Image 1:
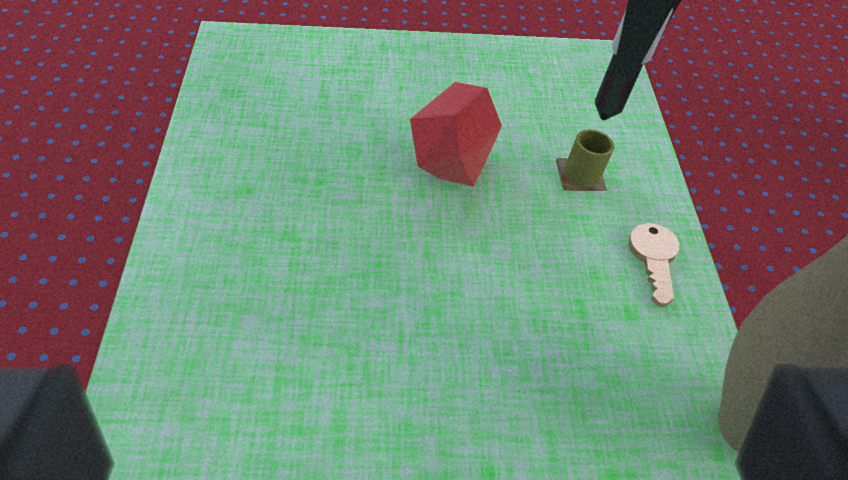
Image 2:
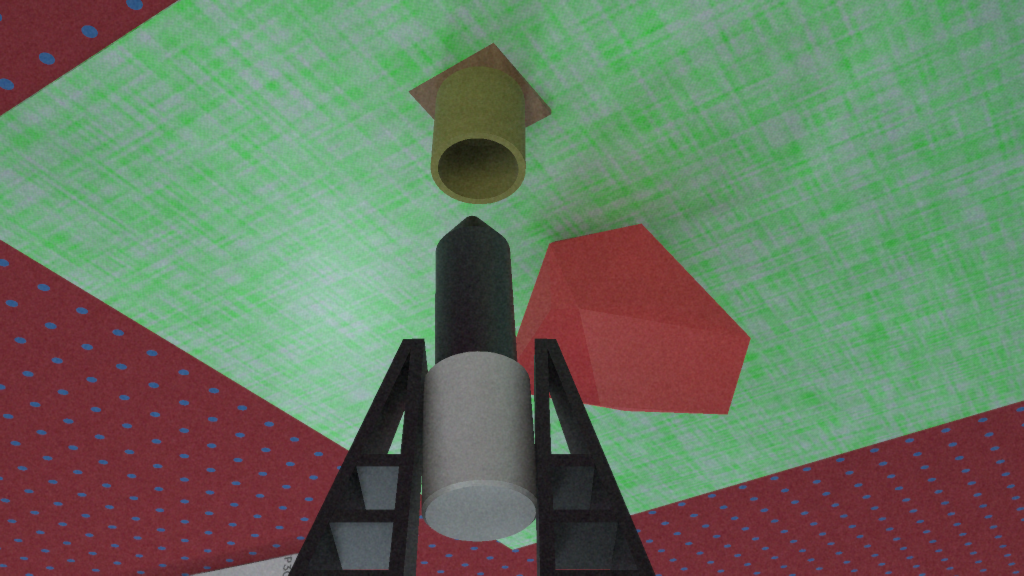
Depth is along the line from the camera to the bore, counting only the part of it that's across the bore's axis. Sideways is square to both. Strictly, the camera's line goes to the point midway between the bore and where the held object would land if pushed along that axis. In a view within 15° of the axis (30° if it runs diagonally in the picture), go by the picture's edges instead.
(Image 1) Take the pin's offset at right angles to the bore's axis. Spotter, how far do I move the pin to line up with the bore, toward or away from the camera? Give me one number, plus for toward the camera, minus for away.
+0.9 mm
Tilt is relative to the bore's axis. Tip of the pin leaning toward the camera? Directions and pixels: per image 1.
No
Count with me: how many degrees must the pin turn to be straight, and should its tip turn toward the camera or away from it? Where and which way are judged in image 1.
3 degrees, toward the camera.
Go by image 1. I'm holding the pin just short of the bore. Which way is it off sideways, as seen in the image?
Left.
